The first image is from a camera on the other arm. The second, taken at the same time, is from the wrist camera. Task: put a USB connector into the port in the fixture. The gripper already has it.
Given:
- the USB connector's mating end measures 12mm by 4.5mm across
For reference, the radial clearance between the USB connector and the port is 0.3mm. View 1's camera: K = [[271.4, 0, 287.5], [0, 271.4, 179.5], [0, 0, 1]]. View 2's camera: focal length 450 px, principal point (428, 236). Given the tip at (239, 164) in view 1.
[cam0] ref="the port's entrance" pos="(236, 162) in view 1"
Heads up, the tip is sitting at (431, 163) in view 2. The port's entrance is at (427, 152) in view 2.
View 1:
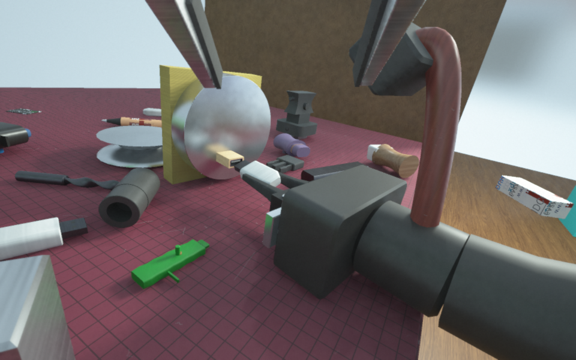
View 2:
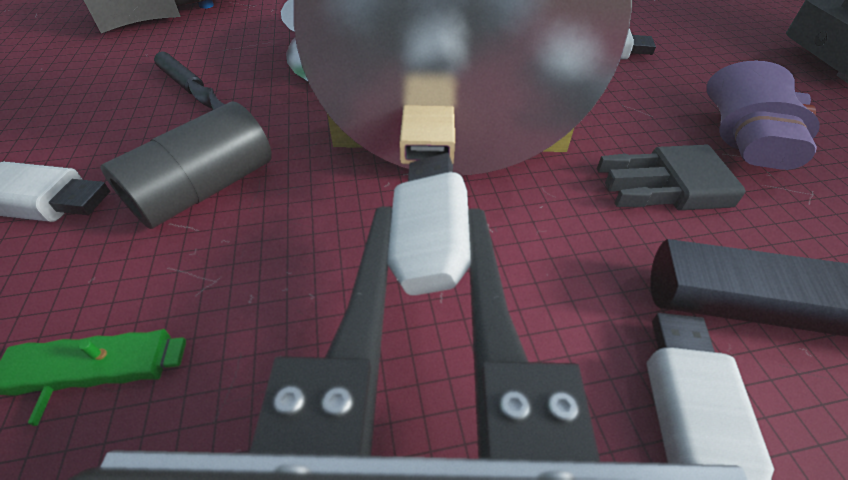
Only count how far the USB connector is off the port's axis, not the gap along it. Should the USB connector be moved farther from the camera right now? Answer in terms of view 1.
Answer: No

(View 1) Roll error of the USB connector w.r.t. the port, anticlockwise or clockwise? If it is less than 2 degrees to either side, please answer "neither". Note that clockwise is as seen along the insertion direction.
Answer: Anticlockwise

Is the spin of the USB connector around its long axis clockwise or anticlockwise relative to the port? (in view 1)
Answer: Anticlockwise

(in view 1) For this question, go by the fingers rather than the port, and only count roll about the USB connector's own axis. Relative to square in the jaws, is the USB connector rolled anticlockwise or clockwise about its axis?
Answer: Anticlockwise
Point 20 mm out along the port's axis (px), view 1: (251, 170)
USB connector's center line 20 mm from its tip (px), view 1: (255, 172)
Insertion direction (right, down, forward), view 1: [-0.73, -0.36, 0.58]
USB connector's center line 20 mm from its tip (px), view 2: (429, 211)
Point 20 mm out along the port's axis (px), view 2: (425, 199)
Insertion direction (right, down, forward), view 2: [0.02, -0.74, 0.67]
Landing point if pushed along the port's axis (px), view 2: (431, 156)
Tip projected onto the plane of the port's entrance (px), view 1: (237, 163)
